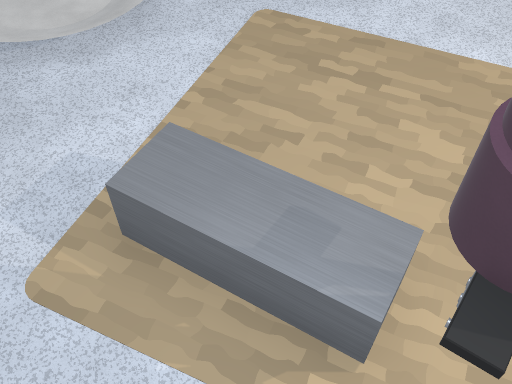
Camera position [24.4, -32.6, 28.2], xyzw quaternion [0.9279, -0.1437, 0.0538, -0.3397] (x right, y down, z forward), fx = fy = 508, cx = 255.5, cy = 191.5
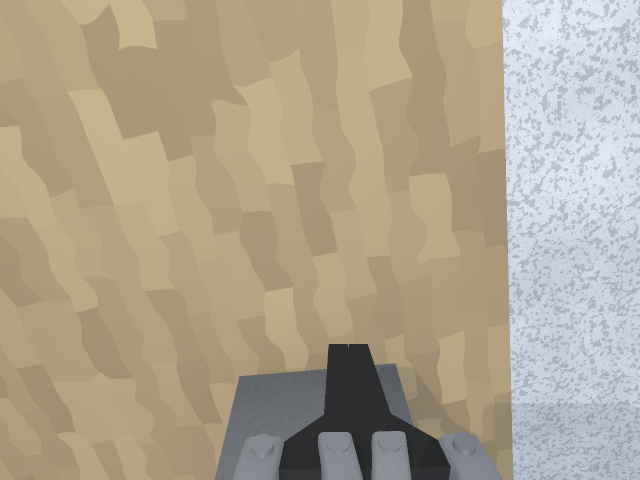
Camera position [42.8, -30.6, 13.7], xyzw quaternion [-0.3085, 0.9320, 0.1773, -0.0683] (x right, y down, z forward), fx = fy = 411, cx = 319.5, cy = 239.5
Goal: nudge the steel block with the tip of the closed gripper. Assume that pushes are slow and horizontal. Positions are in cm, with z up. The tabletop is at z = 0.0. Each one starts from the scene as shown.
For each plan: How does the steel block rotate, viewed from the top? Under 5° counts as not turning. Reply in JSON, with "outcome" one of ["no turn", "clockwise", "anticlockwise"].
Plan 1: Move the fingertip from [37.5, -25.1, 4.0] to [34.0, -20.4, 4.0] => {"outcome": "no turn"}
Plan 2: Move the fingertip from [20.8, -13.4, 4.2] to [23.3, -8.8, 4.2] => {"outcome": "clockwise"}
